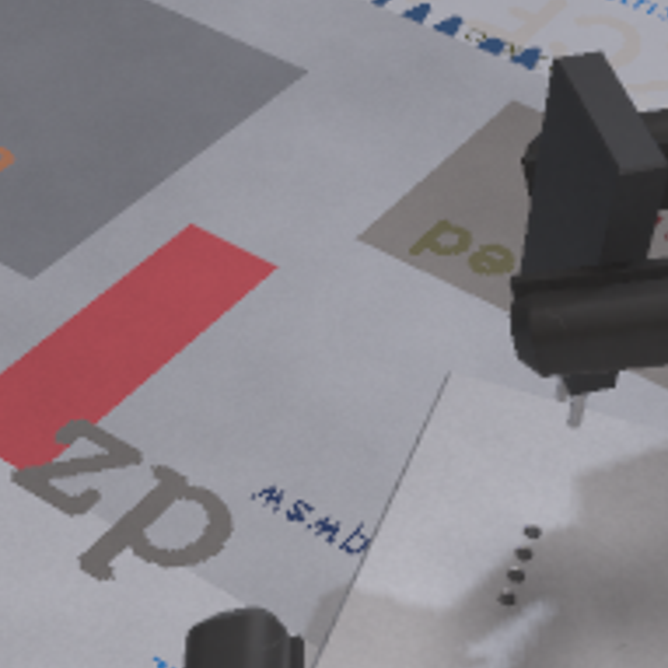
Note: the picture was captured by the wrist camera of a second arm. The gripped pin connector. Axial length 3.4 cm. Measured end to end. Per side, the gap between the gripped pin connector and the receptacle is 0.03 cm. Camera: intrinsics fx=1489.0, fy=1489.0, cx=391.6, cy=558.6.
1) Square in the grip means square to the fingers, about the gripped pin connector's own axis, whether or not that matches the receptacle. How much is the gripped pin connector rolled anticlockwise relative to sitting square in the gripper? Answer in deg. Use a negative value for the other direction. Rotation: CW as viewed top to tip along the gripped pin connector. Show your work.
Across its tip, its midline runs from [548, 385] to [562, 382]
Square in the fingers, that would run from [548, 383] to [562, 385]
So it's rolled about 23° anticlockwise
Answer: 23

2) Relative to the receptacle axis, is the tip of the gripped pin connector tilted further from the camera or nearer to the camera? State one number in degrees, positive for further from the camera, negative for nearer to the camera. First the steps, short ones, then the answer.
If it were straight, the gripped pin connector would be seen about 47° from end-on
It's seen about 43° from end-on
Its top leans 47 - 43 = 4° nearer to the camera, so its tip points further from the camera
Answer: 4

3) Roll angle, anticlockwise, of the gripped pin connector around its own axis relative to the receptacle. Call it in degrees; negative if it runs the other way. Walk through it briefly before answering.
Across its tip, its midline runs from [548, 385] to [562, 382]
Matched to the receptacle, that would run from [548, 382] to [562, 386]
So it's rolled about 36° anticlockwise
Answer: 36

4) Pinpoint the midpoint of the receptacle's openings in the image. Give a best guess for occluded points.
[520, 563]

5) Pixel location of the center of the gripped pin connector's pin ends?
[555, 384]

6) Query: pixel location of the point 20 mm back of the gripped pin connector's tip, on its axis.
[585, 233]

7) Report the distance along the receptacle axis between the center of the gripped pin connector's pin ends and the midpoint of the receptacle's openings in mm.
28.7 mm

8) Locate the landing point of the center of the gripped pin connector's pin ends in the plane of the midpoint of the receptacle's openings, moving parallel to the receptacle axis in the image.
[519, 564]

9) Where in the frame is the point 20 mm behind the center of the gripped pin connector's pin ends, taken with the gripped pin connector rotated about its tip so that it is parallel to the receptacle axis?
[587, 223]

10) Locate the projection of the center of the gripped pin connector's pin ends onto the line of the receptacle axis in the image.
[556, 384]
